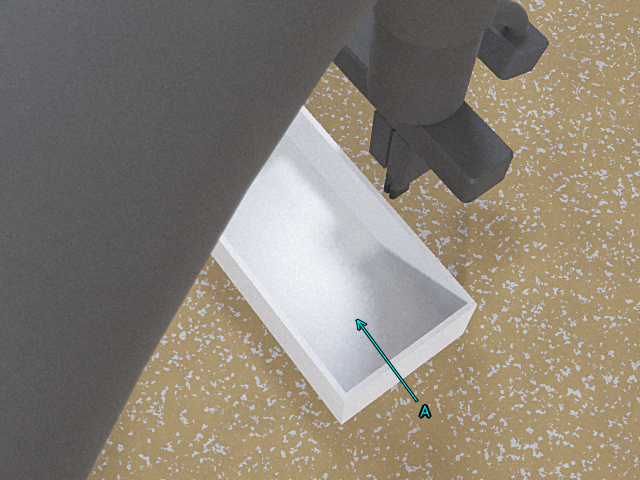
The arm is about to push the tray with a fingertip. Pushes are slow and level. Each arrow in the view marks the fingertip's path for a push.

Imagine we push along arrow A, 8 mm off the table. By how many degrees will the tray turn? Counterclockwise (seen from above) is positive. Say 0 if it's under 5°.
0
